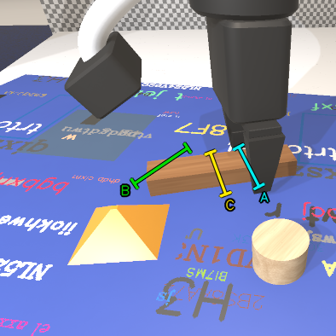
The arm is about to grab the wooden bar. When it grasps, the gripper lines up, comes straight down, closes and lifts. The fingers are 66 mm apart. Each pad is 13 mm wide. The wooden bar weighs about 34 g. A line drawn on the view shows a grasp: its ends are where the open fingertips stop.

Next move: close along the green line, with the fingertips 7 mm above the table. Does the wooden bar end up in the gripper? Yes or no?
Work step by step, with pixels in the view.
Open fingertips: (134, 183) and (187, 147)
Way in: clear.
The fingers overlap it by 8 mm from their tips.
They meet a corner or a slope.
That's too steep for friction to hold.
Answer: No
